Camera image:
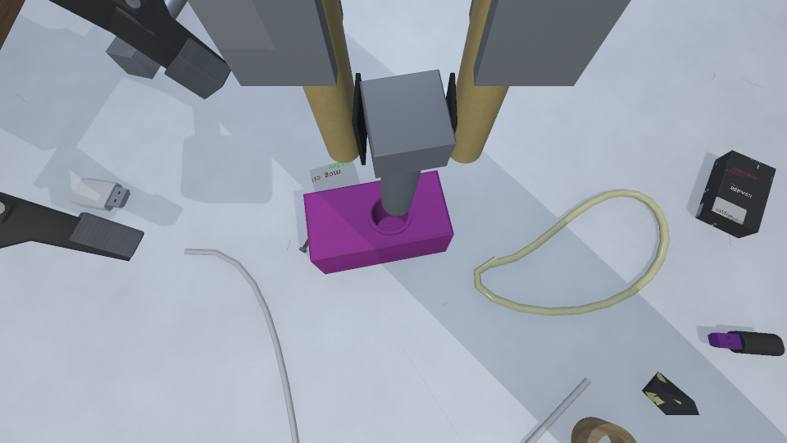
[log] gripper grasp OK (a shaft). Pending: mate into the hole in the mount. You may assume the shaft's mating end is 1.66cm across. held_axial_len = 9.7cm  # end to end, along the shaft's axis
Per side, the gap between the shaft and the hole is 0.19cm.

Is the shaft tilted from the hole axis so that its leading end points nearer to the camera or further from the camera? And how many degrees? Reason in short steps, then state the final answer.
If it were straight, the shaft would be seen about 23° from end-on
It's seen about 15° from end-on
Its rear end leans 23 - 15 = 8° nearer to the camera, so its leading end points further from the camera
Answer: 8° further

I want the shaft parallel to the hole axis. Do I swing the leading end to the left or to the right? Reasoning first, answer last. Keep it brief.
Leading end at [396, 201]
50 mm back along its center line: [400, 170]
If it were straight, that would be at [394, 154]
The difference has a component of 4.3 px to the right
At about 2.42 px/mm, that's 4.3 / 2.42 = 1.8 mm
Its rear end leans asin(1.8 / 50) = 2° that way, so its leading end points to the left
Answer: Right

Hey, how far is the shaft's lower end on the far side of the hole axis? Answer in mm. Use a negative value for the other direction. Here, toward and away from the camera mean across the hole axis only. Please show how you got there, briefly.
Leading end at [396, 201], hole at [389, 212]
Gap along the axis ≈ 4.2 mm
Pushed straight in, it lands at [396, 204]
Its miss has a component of 7.6 px further from the camera
Scale that way ≈ 1.64 px/mm
Offset = 7.6 / 1.64 = 4.6 mm
Answer: 4.6

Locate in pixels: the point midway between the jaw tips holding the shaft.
[404, 143]

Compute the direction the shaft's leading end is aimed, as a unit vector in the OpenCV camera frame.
[-0.02, 0.20, 0.98]

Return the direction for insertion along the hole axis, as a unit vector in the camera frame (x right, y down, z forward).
[0.02, 0.34, 0.94]
